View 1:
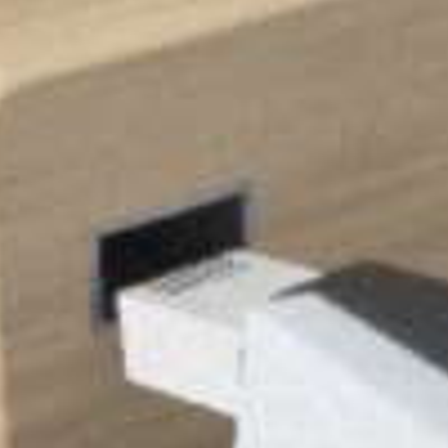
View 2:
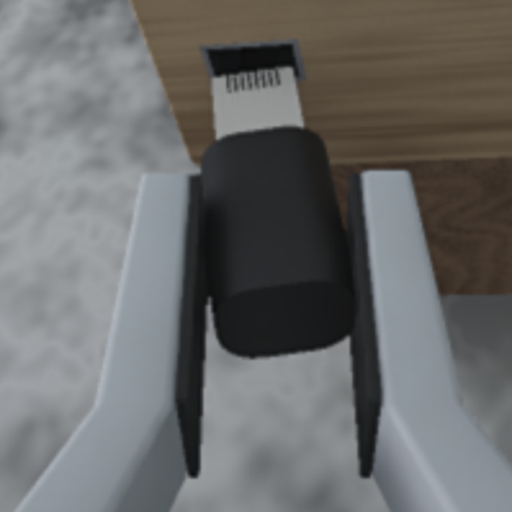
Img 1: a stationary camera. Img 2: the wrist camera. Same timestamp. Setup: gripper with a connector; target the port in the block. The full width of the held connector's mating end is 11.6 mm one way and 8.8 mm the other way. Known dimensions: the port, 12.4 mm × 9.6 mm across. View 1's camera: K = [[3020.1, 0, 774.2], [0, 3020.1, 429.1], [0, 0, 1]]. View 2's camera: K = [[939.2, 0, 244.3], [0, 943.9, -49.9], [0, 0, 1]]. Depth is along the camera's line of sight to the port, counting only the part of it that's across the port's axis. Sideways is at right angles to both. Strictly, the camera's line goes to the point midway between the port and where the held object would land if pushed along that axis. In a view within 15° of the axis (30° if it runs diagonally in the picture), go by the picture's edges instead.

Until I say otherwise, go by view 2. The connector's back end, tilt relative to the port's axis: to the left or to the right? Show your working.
Tip at x=254, y=89
30 mm back along its center line: x=276, y=252
If it were straight, that would be at x=240, y=286
The difference has a component of 33.1 px to the right
At about 8.37 px/mm, that's 33.1 / 8.37 = 4.0 mm
Its back end leans asin(4.0 / 30) = 8° that way, so its tip points to the left
=> Right
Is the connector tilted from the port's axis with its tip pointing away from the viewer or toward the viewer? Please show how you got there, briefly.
If it were straight, the connector would be seen about 52° from end-on
It's seen about 39° from end-on
Its back end leans 52 - 39 = 13° toward the viewer, so its tip points away from the viewer
=> Away
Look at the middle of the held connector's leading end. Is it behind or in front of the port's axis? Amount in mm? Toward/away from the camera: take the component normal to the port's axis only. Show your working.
View 2: tip at x=254, y=89, port at x=253, y=63
View 1: tip at x=181, y=312, port at x=173, y=256
Let g be the gap along the axis, d the offset away from view 2's camera, and s the offset to the right in view 2
s ≈ 0.4 mm
In view 2 it looks 3.7 mm out along the axis: 0.77 g + 0.63 d = 3.7
In view 1 it looks 2.8 mm across the axis (down is positive): 0.8 d - 0.6 s = 2.8
Solving: g = 1.7 mm, d = 3.8 mm
=> 3.8 mm behind
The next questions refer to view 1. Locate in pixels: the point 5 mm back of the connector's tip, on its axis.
x=227, y=326
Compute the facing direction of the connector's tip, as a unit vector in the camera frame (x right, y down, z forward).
[-0.78, -0.23, 0.58]
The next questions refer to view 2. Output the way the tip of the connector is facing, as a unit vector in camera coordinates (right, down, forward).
[-0.08, -0.51, 0.86]
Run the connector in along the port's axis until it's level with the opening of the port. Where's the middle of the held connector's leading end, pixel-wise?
x=254, y=80
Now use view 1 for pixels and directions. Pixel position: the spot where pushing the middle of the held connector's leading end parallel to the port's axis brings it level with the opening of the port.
x=169, y=302
